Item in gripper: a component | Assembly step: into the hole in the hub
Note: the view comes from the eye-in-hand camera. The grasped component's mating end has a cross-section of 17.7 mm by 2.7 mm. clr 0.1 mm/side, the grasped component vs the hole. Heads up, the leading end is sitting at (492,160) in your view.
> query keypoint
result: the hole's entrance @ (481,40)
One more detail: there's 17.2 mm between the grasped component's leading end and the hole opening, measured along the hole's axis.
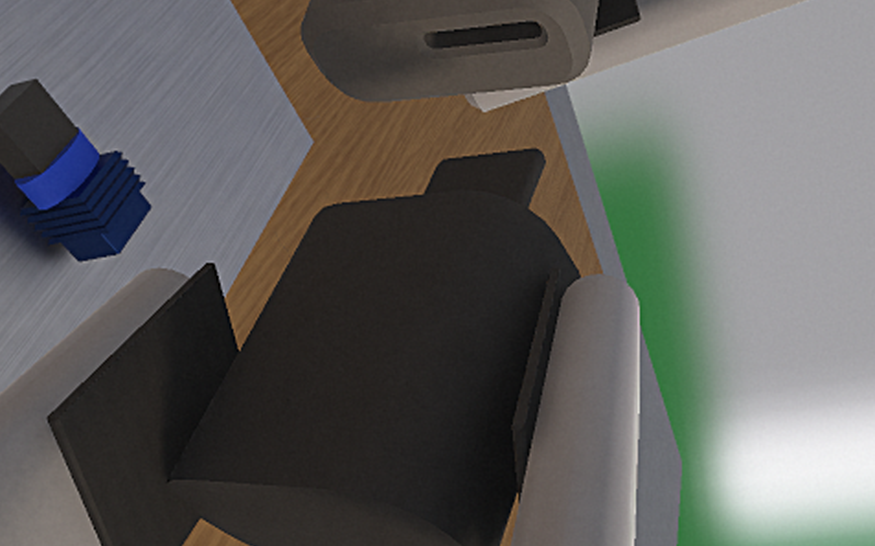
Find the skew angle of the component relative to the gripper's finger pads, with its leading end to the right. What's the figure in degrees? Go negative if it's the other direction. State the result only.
12
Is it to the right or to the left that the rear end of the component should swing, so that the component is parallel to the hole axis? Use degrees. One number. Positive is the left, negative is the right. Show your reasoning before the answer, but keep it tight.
Leading end at (492,160)
50 mm back along its center line: (354,471)
If it were straight, that would be at (425,491)
The difference has a component of 73.6 px to the left
At about 8.97 px/mm, that's 73.6 / 8.97 = 8.2 mm
Its rear end leans asin(8.2 / 50) = 9° that way, so its leading end points to the right
So: -9
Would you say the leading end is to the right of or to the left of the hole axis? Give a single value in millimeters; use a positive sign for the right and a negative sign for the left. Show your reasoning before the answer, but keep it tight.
Leading end at (492,160), hole at (481,40)
Gap along the axis ≈ 17.2 mm
Pushed straight in, it lands at (509,72)
Its miss has a component of 34.8 px to the right
Scale that way ≈ 6.96 px/mm
Offset = 34.8 / 6.96 = 5.0 mm
So: 5.0
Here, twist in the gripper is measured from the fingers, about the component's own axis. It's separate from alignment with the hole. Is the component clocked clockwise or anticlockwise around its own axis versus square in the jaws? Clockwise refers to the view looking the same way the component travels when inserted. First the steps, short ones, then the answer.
Across its leading end, its midline runs from (487,153) to (496,167)
Square in the fingers, that would run from (490,153) to (493,166)
So it's rolled about 20° anticlockwise
So: Anticlockwise
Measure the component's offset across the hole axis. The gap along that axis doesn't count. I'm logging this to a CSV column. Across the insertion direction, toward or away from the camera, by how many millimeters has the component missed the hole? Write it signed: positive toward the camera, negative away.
-4.6
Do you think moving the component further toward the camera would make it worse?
No
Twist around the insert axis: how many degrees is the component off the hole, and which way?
10°, counterclockwise
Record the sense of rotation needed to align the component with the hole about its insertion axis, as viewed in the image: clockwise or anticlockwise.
clockwise
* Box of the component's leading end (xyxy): [442, 148, 544, 171]
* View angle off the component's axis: 50°
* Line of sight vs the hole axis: 43°
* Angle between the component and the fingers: 29°
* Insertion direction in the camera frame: [0.08, -0.89, 0.46]
